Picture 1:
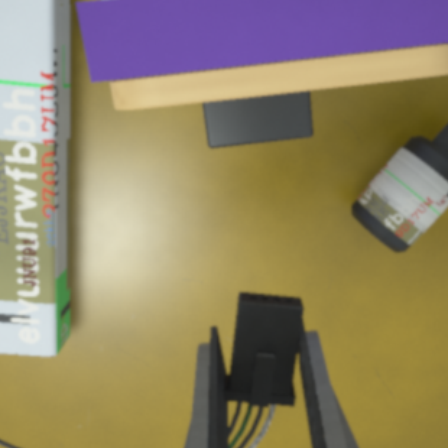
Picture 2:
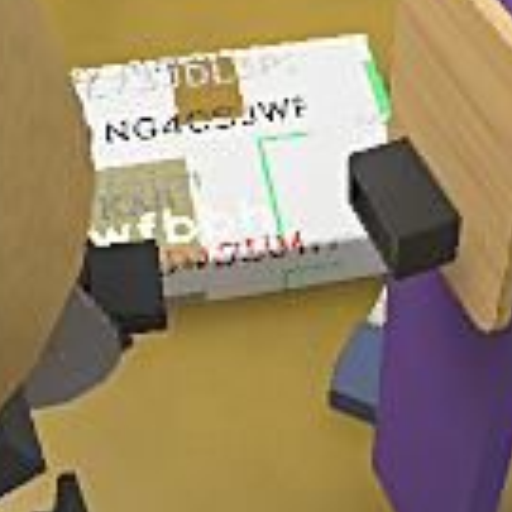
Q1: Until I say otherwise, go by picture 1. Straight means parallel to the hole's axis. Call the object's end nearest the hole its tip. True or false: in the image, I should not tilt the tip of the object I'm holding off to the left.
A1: False
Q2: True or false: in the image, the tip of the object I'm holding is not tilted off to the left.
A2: True
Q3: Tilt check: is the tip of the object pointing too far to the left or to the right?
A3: right
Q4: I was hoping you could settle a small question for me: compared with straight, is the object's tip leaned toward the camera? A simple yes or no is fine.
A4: No
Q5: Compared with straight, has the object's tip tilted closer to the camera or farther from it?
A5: Farther from the camera.
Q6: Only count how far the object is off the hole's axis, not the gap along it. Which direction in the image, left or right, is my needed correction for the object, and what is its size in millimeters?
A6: Right, 1.1 mm
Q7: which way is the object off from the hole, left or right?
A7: left
